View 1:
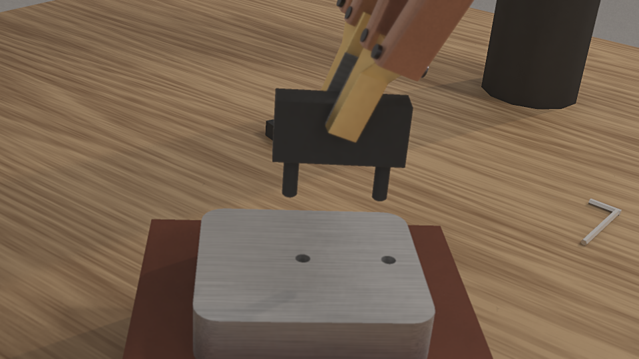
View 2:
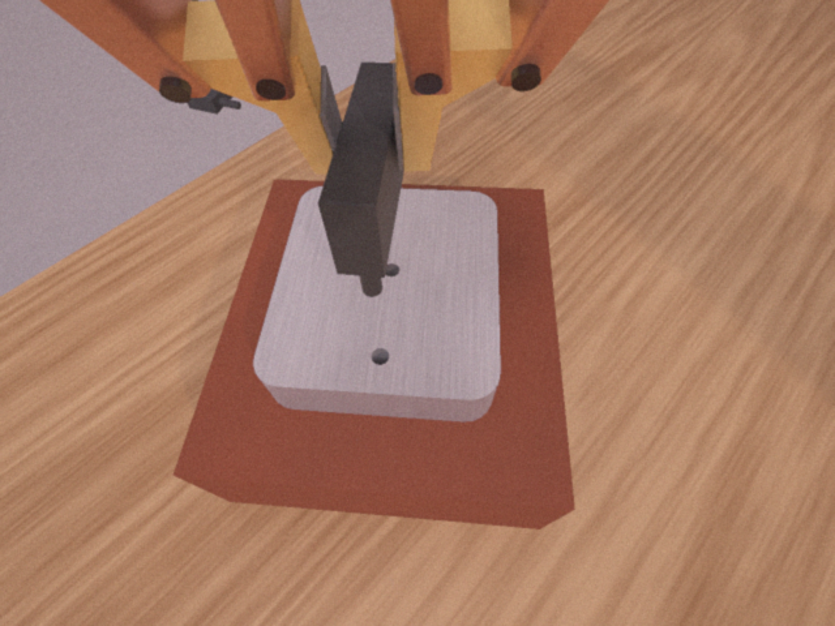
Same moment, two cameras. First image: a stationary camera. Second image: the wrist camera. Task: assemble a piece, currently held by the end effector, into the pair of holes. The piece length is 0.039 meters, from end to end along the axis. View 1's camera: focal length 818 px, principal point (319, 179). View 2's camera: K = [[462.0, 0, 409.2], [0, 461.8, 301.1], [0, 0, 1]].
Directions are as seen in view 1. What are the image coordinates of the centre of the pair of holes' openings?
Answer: (345, 259)

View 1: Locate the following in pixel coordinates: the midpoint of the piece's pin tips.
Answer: (334, 196)

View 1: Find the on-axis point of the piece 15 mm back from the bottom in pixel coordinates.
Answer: (337, 159)

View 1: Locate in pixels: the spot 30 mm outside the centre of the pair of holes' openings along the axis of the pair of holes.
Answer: (353, 189)

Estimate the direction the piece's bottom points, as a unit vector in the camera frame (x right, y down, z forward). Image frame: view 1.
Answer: [-0.07, 0.88, 0.46]

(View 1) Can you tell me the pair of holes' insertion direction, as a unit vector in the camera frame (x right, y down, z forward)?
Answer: [-0.07, 0.88, 0.46]

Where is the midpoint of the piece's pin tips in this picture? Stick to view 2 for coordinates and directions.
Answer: (381, 241)

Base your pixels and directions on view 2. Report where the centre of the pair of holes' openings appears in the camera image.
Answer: (386, 310)

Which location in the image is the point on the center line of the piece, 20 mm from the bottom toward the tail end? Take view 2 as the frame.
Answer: (375, 189)

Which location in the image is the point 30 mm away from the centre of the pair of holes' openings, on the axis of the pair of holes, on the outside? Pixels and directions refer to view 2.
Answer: (378, 253)

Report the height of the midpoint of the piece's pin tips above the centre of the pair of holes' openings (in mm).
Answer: 26.9

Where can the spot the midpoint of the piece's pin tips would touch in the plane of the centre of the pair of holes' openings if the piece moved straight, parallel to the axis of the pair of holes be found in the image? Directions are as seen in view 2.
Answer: (388, 294)

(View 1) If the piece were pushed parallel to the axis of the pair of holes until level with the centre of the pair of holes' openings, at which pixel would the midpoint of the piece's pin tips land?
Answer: (328, 258)

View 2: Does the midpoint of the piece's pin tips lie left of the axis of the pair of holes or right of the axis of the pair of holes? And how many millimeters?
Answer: 1.4 mm right

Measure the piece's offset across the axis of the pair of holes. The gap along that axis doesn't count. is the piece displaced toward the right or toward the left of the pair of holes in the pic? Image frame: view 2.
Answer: toward the right

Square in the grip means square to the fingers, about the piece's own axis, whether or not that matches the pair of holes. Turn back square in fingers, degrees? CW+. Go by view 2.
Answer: -8°

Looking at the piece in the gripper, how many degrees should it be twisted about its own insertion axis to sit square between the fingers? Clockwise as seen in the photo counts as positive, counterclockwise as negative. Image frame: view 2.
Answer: -8°

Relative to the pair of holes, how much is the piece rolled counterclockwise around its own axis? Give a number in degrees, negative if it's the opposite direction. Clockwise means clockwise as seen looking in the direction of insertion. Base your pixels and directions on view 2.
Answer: -2

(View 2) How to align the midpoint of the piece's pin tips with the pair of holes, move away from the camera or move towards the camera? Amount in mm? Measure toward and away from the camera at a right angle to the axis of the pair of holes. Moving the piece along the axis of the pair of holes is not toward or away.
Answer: 6.4 mm towards

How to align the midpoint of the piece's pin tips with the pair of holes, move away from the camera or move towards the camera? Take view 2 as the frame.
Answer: towards
